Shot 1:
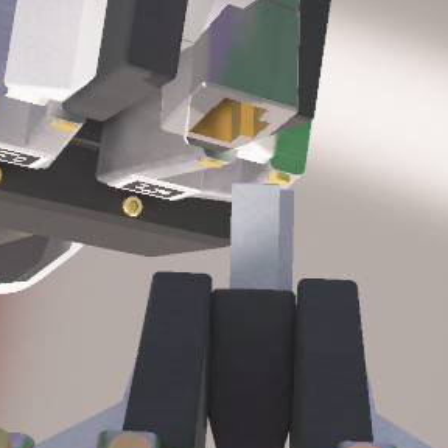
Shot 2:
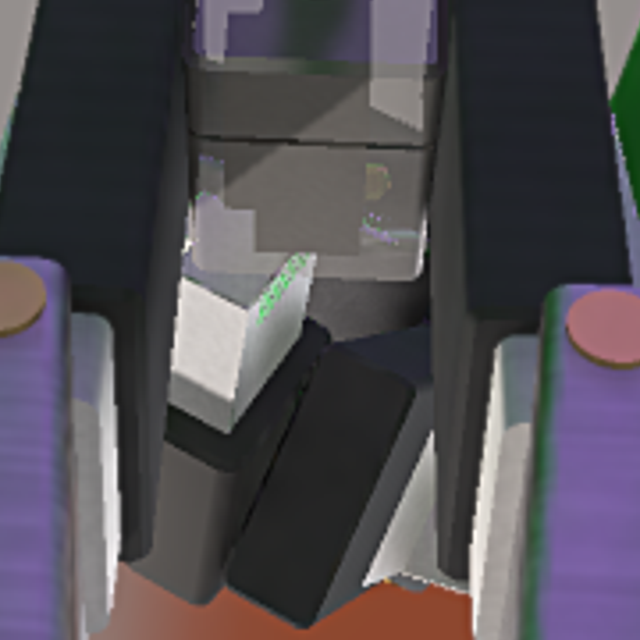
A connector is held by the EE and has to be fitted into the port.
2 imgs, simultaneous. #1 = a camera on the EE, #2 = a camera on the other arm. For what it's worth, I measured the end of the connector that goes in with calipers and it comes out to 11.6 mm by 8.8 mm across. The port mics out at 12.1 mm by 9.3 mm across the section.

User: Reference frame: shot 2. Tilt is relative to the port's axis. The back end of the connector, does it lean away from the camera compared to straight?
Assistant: No

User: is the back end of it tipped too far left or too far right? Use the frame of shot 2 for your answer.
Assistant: left

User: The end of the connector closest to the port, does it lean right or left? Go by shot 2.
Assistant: It leans right.

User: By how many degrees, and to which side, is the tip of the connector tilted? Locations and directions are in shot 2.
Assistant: 6° to the right

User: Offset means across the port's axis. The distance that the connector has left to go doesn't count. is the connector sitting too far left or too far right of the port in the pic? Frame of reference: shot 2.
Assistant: too far left

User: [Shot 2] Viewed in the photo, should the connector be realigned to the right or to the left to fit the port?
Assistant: Right

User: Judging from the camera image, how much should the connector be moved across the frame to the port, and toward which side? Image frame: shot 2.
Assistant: 4.2 mm toward the right

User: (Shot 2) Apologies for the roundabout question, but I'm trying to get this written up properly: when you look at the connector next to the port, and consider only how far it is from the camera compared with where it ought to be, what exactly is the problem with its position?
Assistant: It's too far from the camera

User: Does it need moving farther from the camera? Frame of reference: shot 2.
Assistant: No.
